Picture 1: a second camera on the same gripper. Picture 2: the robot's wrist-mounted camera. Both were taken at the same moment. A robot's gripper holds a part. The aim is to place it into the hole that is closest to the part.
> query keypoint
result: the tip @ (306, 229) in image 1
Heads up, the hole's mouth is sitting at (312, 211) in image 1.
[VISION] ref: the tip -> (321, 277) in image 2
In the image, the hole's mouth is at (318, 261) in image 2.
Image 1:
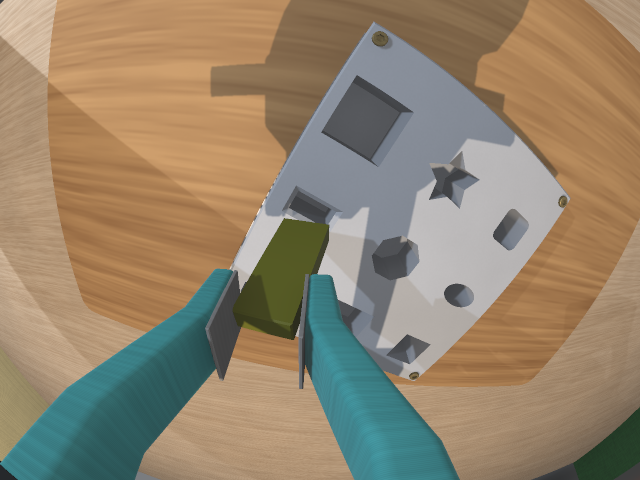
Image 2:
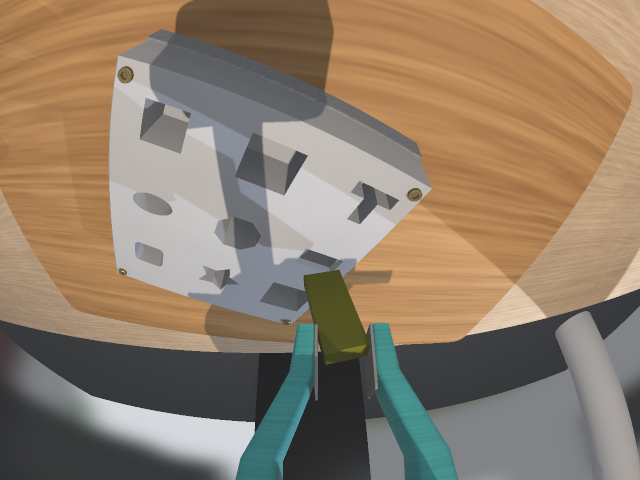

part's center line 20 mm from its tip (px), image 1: (289, 265)
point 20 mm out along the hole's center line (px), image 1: (310, 230)
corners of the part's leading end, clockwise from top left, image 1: (285, 218), (328, 224), (327, 239), (286, 233)
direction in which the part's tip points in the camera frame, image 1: [0.24, -0.60, 0.76]
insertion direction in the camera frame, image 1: [0.01, -0.41, 0.91]
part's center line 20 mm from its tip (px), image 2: (331, 308)
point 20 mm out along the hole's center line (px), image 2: (318, 296)
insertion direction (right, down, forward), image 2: [0.01, -0.75, 0.66]
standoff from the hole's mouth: 11.8 mm
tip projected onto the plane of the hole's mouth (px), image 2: (321, 257)
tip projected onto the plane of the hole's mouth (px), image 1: (308, 217)

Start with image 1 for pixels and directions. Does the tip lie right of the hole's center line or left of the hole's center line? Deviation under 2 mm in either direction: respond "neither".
neither

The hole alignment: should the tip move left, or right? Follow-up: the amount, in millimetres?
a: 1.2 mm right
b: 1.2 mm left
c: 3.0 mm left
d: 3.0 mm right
a

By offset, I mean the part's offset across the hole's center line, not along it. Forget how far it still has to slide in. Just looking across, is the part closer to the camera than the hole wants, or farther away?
farther away

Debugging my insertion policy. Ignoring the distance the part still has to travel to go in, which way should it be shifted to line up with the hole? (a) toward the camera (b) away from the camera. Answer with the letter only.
a

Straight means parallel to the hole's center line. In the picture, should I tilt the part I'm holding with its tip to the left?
Yes

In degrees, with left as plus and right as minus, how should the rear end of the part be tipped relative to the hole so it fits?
-11°

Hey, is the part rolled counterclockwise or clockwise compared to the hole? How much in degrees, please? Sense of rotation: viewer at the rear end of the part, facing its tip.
28° counterclockwise

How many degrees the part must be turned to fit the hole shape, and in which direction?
28° clockwise

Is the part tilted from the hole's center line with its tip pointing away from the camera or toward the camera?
toward

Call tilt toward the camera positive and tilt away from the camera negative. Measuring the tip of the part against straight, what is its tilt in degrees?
+16°

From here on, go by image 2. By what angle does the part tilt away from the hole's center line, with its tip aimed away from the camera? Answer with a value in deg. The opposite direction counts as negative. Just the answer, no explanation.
15

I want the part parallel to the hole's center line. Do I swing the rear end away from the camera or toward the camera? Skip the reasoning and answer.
away
